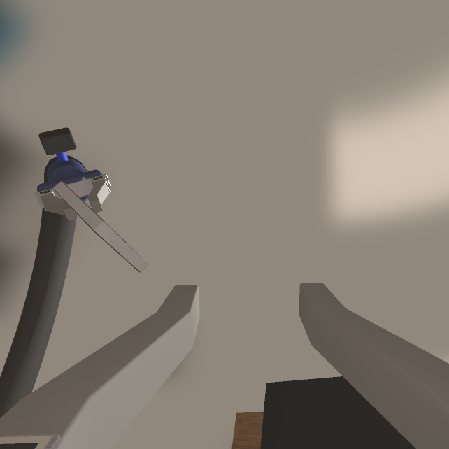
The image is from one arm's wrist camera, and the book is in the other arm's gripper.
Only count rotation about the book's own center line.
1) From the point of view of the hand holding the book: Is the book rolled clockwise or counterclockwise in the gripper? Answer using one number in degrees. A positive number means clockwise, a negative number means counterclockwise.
+22
